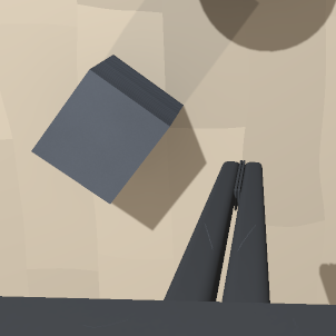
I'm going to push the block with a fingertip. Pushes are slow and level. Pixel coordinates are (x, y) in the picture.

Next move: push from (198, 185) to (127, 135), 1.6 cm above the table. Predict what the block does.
It slides along with almost no turn.

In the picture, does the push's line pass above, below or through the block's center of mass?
Through it

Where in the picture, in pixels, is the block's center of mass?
(111, 126)

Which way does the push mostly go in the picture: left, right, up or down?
left
